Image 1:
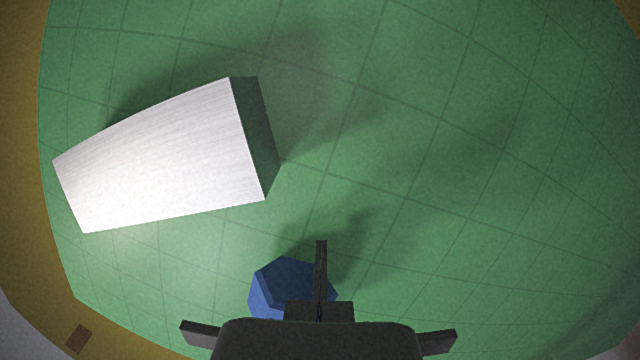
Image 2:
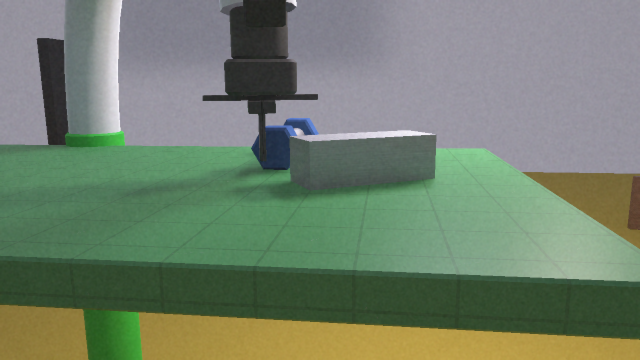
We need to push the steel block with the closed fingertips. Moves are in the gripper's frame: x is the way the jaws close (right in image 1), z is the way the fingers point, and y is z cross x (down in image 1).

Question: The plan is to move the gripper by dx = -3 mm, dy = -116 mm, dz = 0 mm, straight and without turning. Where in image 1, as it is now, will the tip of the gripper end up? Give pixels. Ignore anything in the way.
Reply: (320, 47)

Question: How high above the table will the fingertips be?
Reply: 14 mm

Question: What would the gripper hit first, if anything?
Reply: Nothing
